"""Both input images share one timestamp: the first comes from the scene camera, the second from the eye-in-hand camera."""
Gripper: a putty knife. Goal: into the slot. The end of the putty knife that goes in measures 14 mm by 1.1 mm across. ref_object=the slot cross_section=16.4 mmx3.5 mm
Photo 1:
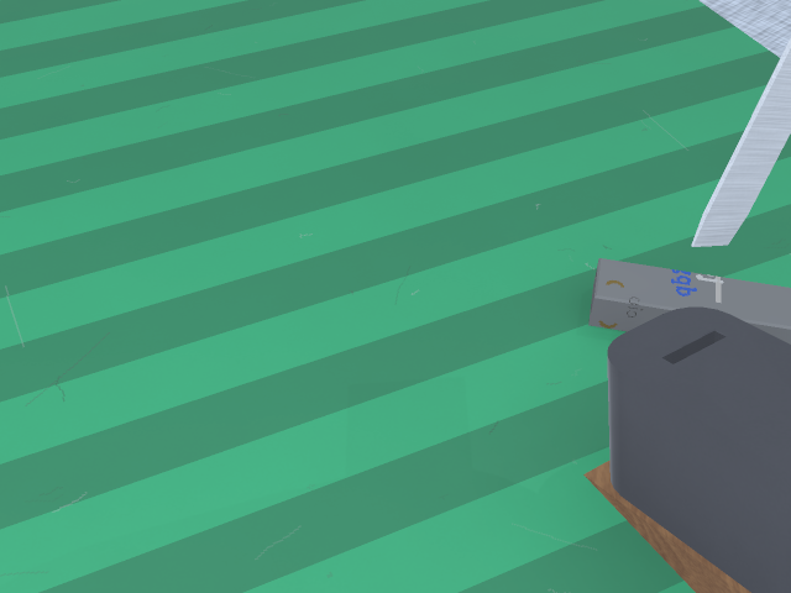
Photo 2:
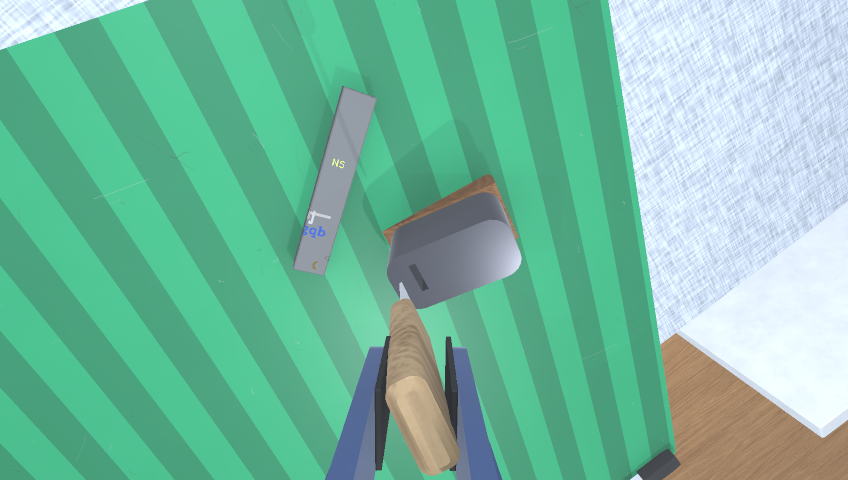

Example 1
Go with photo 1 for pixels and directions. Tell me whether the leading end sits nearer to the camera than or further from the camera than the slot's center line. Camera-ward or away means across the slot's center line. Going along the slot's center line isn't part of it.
Further
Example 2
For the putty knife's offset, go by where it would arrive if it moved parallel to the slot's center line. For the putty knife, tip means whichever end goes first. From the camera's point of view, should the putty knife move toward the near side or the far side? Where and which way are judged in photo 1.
Toward the near side.
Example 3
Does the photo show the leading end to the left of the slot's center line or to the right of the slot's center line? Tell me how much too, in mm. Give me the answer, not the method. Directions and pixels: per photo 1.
3 mm right
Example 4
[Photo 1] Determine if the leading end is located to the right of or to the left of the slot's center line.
Right
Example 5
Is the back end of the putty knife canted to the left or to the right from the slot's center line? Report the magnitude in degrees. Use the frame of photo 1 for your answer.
23° right
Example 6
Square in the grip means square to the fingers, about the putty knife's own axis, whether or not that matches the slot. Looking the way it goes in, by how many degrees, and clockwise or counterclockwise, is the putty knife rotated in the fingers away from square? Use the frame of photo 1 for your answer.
It's rotated 26° counterclockwise away from square.
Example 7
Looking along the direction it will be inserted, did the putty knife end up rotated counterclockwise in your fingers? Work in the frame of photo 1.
Yes
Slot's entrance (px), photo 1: (694, 346)
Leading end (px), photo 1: (709, 245)
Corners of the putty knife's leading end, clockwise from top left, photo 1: (691, 245), (726, 243), (728, 245), (692, 247)
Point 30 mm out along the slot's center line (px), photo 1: (697, 227)
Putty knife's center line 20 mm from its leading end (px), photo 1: (750, 165)
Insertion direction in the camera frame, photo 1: [0.12, 0.86, 0.50]
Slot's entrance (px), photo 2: (418, 277)
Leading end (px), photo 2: (406, 293)
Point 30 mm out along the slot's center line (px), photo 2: (417, 312)
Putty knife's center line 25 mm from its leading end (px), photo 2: (408, 304)
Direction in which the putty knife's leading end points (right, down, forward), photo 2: [-0.07, -0.06, 1.00]
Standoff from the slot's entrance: 22 mm
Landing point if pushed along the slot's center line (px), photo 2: (408, 269)
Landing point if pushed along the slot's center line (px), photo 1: (707, 330)
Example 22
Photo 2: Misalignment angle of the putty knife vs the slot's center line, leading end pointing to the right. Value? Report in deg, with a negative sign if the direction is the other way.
-3
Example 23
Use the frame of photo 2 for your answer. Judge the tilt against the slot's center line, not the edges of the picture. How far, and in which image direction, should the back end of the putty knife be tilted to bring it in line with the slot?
3° to the left
